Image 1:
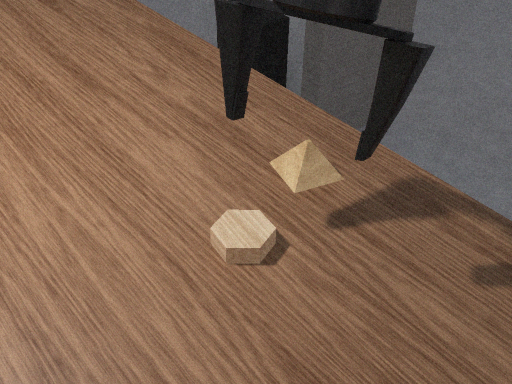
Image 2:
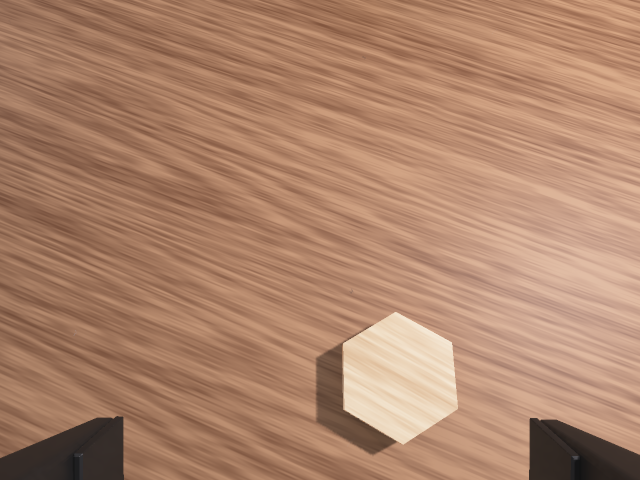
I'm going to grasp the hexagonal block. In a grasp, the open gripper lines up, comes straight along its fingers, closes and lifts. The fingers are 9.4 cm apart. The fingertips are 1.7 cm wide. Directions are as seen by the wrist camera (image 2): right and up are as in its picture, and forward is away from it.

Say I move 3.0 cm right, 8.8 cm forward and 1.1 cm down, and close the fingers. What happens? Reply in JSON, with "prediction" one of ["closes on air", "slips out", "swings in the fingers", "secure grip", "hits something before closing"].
{"prediction": "secure grip"}

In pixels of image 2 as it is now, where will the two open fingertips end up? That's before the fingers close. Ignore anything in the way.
[282, 385] and [512, 386]
